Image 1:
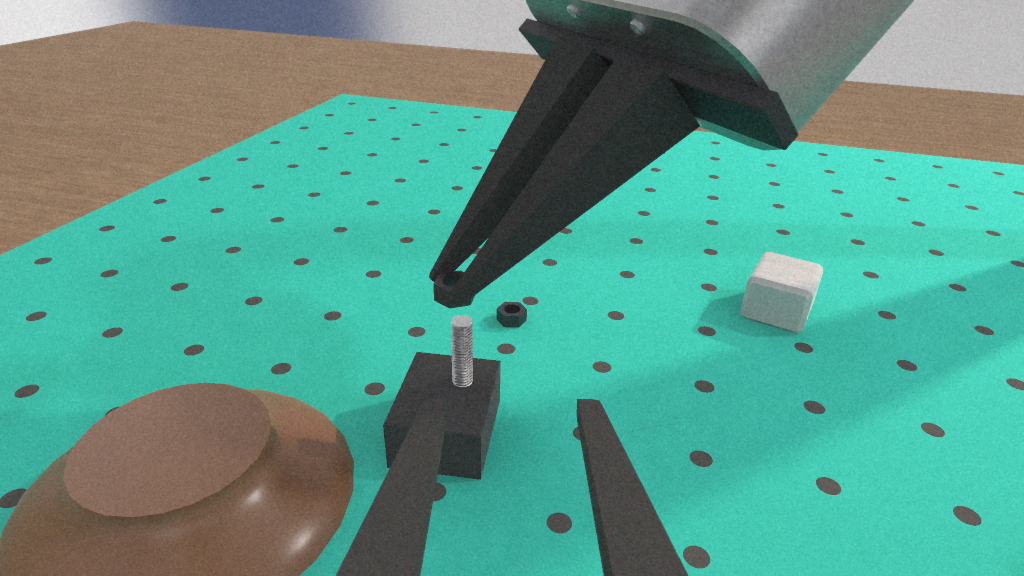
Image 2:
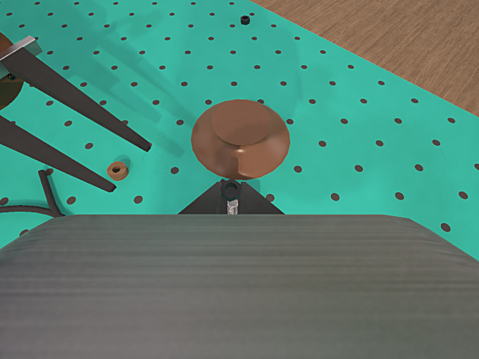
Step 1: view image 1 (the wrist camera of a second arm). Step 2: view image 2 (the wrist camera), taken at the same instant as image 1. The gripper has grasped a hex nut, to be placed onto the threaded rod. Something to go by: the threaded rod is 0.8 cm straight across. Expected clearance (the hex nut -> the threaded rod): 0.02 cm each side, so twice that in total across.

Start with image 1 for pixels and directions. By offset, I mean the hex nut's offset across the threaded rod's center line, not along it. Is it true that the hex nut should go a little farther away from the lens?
Yes
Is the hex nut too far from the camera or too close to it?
Too close to the camera, by 2 mm.
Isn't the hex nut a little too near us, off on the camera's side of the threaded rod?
Yes
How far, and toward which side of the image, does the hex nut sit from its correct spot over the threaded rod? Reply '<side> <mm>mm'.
left 2mm
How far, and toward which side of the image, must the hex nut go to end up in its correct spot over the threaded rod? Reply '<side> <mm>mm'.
right 2mm
